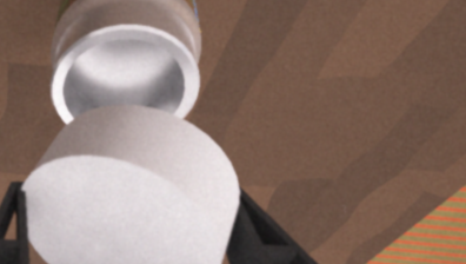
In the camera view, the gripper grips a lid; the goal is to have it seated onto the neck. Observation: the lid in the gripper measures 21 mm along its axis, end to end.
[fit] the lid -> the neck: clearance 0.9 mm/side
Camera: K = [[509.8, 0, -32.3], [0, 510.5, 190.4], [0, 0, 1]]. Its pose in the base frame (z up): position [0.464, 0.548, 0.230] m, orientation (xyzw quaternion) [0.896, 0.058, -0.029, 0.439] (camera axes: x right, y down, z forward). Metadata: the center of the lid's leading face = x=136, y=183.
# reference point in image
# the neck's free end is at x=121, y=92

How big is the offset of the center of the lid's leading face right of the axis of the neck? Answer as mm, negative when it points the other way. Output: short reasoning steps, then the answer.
Leading end at x=136, y=183, neck at x=121, y=92
Gap along the axis ≈ 34.4 mm
Pushed straight on, it lands at x=136, y=105
Its miss has a component of 14.9 px right
Scale that way ≈ 3.4 px/mm
Offset = 14.9 / 3.4 = 4.4 mm
Final answer: 4.4

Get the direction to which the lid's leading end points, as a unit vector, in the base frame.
[0.41, -0.05, -0.91]

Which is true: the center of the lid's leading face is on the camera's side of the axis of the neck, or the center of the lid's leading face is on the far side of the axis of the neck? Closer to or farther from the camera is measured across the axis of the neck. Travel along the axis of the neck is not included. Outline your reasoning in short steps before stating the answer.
Leading end at x=136, y=183, neck at x=121, y=92
Gap along the axis ≈ 34.4 mm
Pushed straight on, it lands at x=136, y=105
Its miss has a component of 14.1 px away from the camera
Scale that way ≈ 2.67 px/mm
Offset = 14.1 / 2.67 = 5.3 mm
Final answer: far side

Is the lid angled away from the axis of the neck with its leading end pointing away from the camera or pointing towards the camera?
away

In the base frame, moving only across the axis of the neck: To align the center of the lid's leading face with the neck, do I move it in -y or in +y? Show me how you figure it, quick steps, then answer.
Move right ≈ -4.4 mm, along [0.95, 0.30, 0.09]
Move away from the camera ≈ -5.3 mm, along [0.29, -0.95, 0.11]
y: -4.4 × 0.3 + -5.3 × -0.95 = 3.7 mm
Final answer: +y

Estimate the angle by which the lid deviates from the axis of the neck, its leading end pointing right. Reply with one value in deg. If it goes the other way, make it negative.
17

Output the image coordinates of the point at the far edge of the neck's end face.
x=121, y=144

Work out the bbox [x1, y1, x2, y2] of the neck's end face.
[53, 29, 196, 144]

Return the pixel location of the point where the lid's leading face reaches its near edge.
x=140, y=105

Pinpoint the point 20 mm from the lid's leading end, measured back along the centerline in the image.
x=111, y=234

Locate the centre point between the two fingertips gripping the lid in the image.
x=120, y=195

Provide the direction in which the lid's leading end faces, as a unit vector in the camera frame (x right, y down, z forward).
[0.50, -0.63, 0.59]

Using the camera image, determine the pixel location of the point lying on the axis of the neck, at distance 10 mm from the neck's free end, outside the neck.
x=121, y=112

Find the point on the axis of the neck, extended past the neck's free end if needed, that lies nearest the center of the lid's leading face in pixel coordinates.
x=119, y=169

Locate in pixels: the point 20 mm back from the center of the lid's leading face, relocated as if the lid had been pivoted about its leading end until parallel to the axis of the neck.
x=136, y=242
